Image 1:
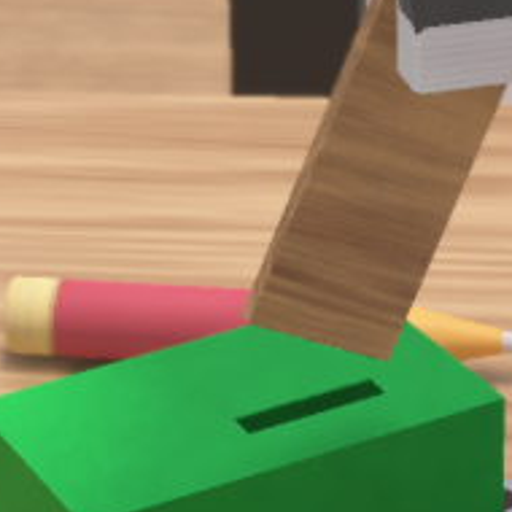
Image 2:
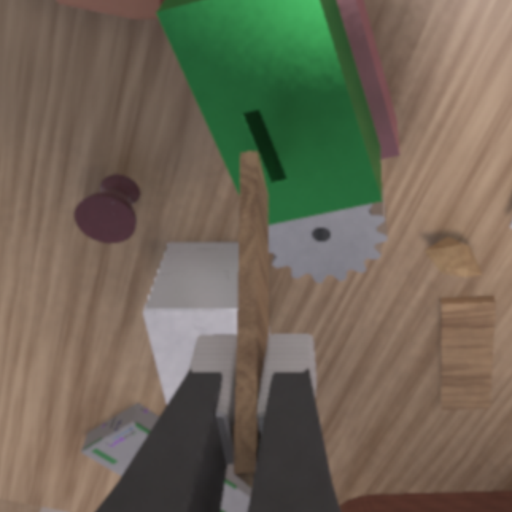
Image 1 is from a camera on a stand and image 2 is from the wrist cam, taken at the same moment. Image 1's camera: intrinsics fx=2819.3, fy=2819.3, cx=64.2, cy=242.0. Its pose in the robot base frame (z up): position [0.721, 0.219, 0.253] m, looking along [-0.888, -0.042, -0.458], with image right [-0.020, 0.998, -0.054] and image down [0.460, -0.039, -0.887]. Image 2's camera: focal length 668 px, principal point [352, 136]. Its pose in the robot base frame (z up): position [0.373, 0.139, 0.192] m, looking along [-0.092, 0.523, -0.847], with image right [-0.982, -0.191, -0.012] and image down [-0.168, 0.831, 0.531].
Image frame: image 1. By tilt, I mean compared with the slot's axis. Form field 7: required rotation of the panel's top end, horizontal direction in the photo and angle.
Left, 23°
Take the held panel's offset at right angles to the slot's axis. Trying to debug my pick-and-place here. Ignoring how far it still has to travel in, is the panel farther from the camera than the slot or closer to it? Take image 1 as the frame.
Closer
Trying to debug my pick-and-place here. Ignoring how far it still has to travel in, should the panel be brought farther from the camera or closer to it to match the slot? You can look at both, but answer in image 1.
Farther
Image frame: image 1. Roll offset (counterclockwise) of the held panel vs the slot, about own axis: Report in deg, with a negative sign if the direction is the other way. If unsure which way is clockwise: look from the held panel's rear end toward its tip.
-14
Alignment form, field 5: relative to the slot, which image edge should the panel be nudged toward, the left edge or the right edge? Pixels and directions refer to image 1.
Left edge
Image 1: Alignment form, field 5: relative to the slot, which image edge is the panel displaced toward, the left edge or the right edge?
Right edge
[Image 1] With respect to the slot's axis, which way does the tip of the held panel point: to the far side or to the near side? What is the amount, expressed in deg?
Near side, 11 deg
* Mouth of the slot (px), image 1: [311, 405]
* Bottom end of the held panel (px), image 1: [314, 338]
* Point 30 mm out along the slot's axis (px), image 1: [308, 214]
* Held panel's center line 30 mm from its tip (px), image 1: [397, 142]
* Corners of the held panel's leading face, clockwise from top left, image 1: [241, 313], [379, 351], [387, 362], [248, 324]
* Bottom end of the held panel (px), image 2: [255, 175]
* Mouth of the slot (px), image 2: [265, 148]
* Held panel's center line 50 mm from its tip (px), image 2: [253, 390]
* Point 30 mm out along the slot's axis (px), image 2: [248, 223]
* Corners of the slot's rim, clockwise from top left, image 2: [242, 114], [259, 110], [287, 179], [271, 183]
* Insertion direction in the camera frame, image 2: [0.01, -0.53, 0.85]
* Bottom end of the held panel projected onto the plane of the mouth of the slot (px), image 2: [261, 149]
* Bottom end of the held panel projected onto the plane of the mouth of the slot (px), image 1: [315, 408]
